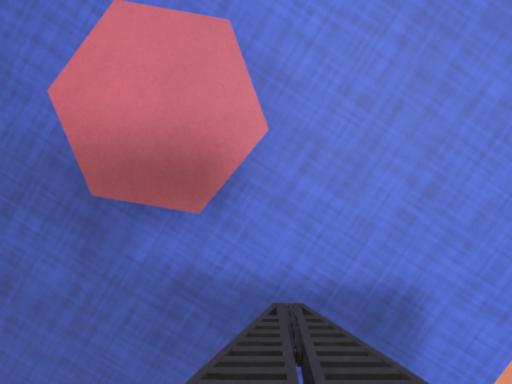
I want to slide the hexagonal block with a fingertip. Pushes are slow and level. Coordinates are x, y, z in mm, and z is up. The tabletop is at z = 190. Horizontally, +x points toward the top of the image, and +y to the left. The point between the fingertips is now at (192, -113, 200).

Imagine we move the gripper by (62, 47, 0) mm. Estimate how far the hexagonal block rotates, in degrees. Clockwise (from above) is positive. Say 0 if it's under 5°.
26

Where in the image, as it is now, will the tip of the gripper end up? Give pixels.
(142, 123)

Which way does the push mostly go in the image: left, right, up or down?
up
